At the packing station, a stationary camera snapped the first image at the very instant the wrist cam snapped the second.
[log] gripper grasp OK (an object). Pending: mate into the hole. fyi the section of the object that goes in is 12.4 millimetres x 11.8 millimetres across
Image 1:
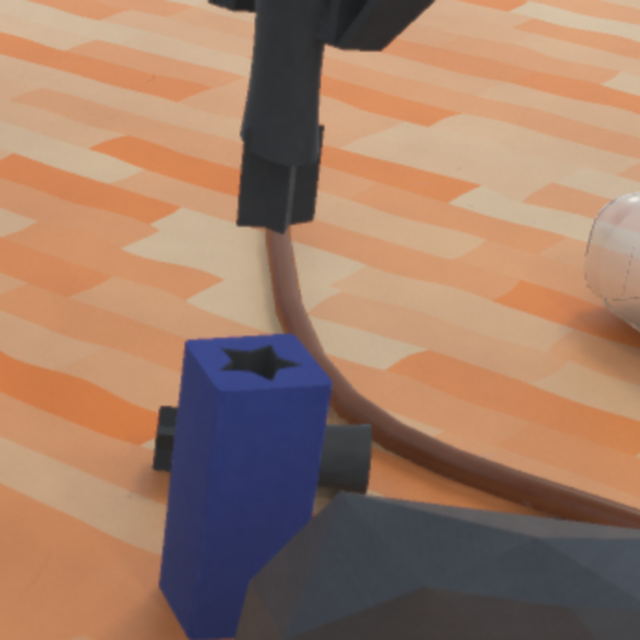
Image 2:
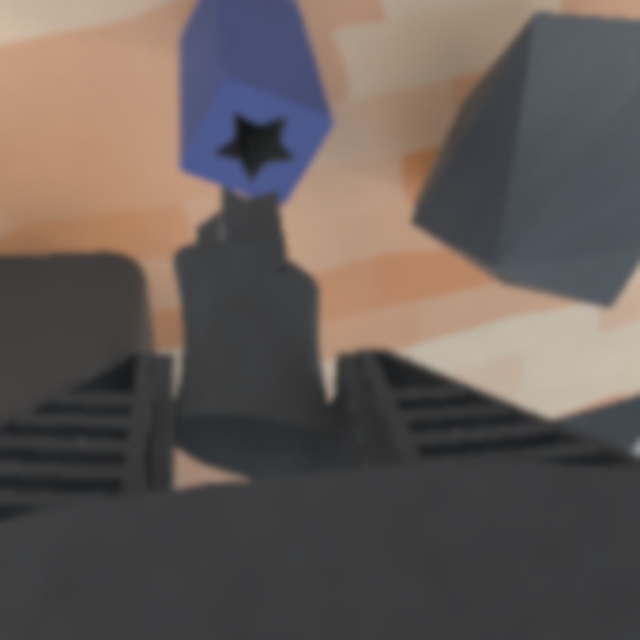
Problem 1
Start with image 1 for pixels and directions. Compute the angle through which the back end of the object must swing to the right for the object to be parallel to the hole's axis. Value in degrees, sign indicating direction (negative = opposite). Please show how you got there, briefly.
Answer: Leading end at (271, 219)
30 mm back along its center line: (290, 26)
If it were straight, that would be at (295, 26)
The difference has a component of 5.3 px to the left
At about 6.91 px/mm, that's 5.3 / 6.91 = 0.8 mm
Its back end leans asin(0.8 / 30) = 2° that way, so its leading end points to the right
So: 2
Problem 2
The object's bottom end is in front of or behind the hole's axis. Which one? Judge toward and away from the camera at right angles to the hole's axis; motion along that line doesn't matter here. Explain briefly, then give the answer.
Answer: Image 1: leading end at (271, 219), hole at (257, 361)
Image 2: leading end at (243, 217), hole at (256, 145)
Let g be the gap along the axis, d the offset away from image 1's camera, and s the offset to the right in image 1
s ≈ -0.7 mm
In image 1 it looks 21.8 mm out along the axis: 0.91 g + 0.41 d = 21.8
In image 2 it looks 9.5 mm out along the axis: 0.55 g - 0.68 d - 0.49 s = 9.5
Solving: g = 22.0 mm, d = 4.3 mm
So: behind
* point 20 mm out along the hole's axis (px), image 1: (272, 242)
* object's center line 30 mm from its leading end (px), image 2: (256, 385)
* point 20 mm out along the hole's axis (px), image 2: (267, 223)
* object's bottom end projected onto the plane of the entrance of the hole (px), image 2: (234, 132)
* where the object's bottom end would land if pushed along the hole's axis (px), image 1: (254, 350)
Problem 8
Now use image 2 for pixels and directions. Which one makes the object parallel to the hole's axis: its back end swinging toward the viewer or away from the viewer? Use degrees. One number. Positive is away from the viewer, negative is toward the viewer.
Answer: -1
